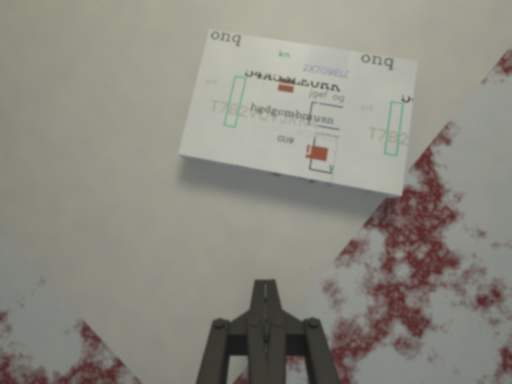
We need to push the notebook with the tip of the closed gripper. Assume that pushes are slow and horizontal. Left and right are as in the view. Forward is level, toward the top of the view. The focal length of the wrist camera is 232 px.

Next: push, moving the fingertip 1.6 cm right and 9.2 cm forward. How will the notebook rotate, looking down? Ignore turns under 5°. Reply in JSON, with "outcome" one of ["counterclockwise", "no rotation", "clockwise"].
{"outcome": "no rotation"}

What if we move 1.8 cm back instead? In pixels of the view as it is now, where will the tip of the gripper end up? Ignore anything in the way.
[265, 320]
